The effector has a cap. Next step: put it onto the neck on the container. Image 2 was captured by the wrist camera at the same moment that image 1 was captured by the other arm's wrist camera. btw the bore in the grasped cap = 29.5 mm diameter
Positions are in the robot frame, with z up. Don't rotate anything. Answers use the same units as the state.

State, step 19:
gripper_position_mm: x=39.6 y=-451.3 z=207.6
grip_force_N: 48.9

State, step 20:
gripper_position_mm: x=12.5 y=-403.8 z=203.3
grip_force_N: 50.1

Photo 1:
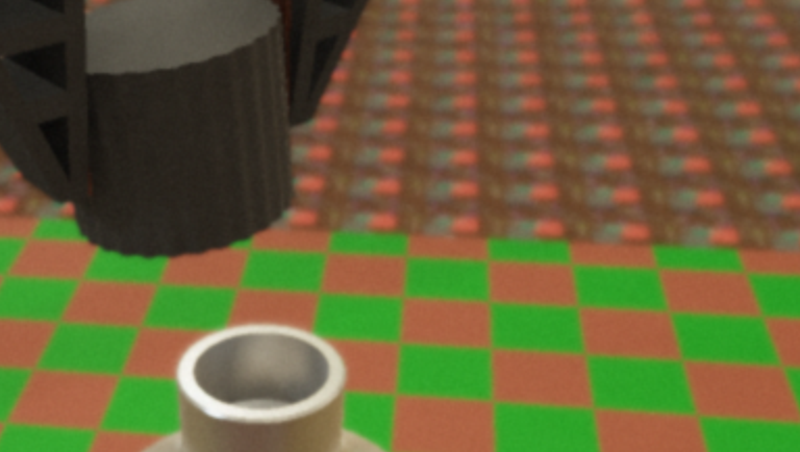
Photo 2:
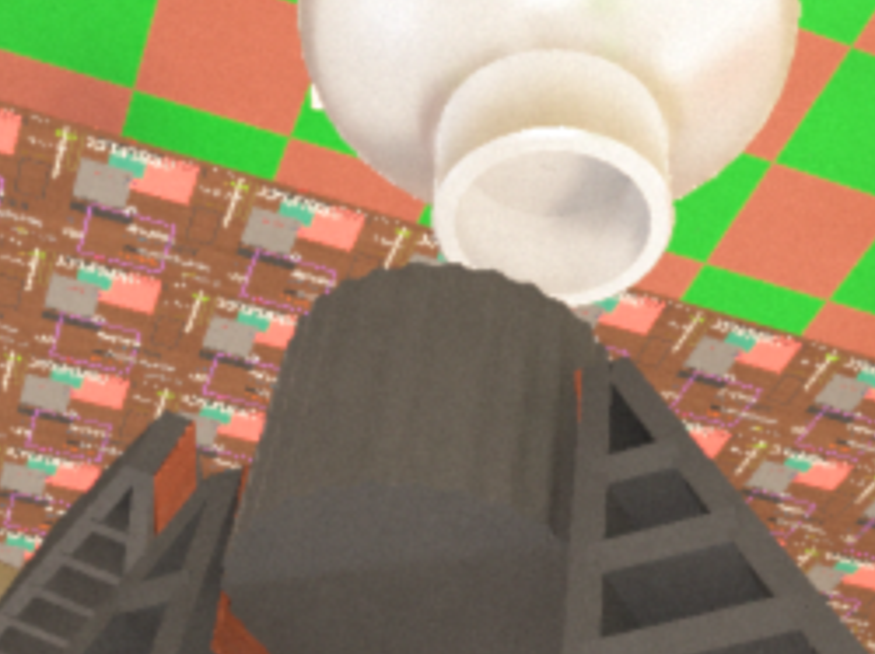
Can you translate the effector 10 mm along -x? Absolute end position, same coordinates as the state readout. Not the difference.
x=2.5 y=-403.8 z=203.3

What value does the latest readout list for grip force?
50.1 N

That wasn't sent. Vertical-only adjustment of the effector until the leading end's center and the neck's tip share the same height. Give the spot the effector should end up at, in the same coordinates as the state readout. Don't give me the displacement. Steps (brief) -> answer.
Now at x=12.5 y=-403.8 z=203.3
Move by x=0.0 y=0.0 z=-29.5
x: 12.5 + 0.0 = 12.5
y: -403.8 + 0.0 = -403.8
z: 203.3 - 29.5 = 173.8
=> x=12.5 y=-403.8 z=173.8

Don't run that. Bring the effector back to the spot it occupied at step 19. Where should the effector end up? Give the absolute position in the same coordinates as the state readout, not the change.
x=39.6 y=-451.3 z=207.6
